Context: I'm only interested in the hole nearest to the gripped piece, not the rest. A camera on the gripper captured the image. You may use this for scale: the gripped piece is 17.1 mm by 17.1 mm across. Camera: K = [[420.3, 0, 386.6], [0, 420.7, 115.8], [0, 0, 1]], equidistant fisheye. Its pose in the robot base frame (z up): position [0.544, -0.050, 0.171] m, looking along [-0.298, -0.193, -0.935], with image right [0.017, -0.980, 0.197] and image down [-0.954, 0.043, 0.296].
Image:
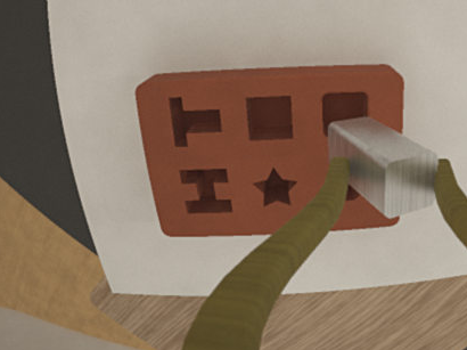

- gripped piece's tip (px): [350, 142]
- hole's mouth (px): [345, 115]
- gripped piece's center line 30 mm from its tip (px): [397, 175]
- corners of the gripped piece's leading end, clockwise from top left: [327, 122], [372, 115], [372, 160], [329, 170]
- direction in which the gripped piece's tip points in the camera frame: [-0.52, -0.26, 0.82]
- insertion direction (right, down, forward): [-0.20, -0.30, 0.93]
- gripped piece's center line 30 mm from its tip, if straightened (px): [363, 180]
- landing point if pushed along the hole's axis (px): [346, 128]
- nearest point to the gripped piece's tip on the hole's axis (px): [350, 128]
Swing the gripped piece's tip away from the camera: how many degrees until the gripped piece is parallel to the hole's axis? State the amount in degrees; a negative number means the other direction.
6
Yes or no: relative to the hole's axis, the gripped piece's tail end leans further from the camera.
yes
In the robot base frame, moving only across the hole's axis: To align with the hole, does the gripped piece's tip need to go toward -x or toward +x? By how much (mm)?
+x, 5.2 mm
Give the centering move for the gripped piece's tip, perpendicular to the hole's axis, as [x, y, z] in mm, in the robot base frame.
[5.2, 0.2, 0.0]
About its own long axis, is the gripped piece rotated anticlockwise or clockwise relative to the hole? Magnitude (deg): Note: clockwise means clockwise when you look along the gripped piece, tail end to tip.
0°
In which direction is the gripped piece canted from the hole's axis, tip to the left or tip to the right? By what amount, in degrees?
left, 19°
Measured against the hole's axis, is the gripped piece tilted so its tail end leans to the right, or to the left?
right
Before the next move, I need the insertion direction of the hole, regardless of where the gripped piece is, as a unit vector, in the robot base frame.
[0.00, 0.00, -1.00]
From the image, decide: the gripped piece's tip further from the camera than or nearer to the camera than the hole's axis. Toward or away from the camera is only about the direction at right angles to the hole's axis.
further
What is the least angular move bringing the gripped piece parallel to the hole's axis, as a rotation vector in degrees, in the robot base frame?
[-20, 0, 0]
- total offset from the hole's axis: 5.2 mm
